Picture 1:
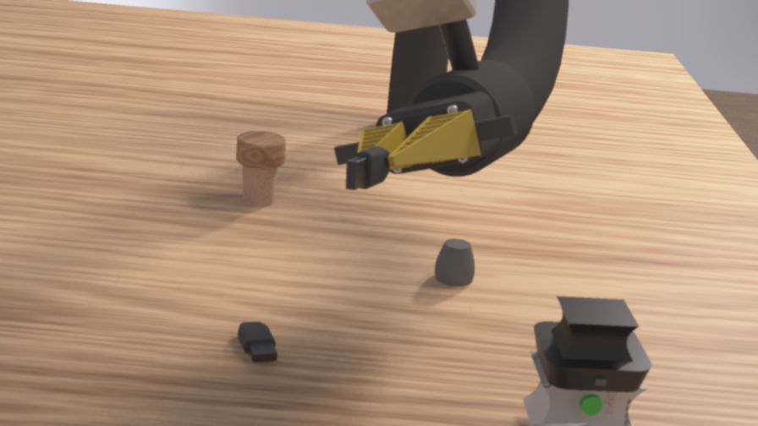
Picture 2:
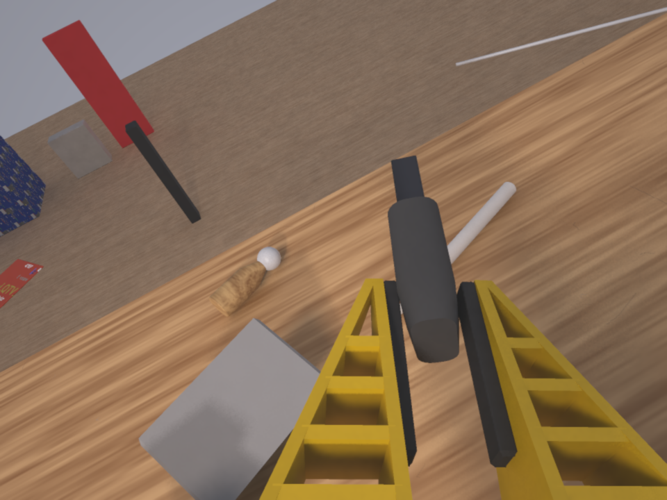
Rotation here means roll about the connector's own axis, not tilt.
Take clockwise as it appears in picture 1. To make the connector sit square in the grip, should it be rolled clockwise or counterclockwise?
Counterclockwise

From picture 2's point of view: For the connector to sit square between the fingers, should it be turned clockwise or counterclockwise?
Clockwise

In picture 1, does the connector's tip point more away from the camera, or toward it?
Toward

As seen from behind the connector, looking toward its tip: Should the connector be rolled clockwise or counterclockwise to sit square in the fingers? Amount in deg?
16° clockwise
